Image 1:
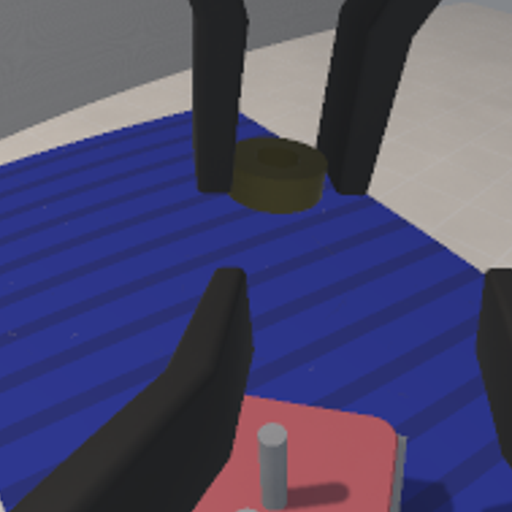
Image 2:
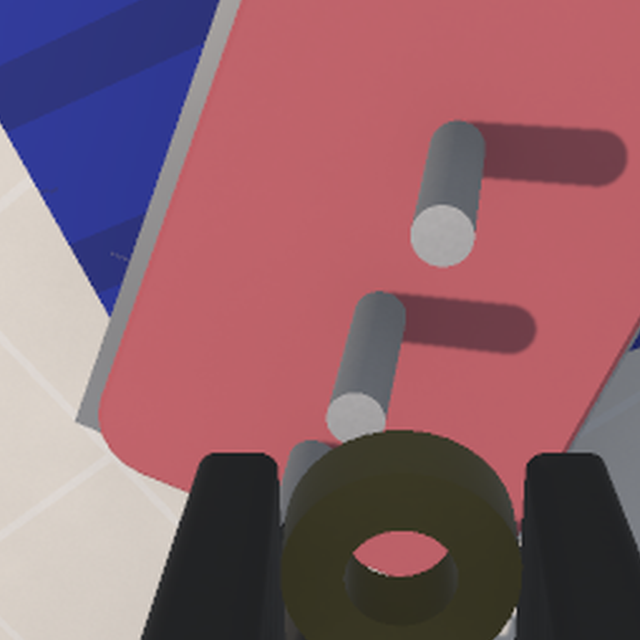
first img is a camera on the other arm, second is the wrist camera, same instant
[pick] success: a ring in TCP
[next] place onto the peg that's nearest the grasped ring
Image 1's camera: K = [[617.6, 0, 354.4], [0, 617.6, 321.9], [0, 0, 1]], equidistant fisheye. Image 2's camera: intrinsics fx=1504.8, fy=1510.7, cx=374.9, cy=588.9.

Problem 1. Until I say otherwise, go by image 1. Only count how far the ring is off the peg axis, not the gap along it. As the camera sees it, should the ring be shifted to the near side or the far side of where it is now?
the near side
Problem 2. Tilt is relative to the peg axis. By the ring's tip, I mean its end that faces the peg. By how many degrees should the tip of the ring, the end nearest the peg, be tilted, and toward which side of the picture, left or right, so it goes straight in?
6° to the right
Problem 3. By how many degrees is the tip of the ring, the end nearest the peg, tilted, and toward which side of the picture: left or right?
6° to the left
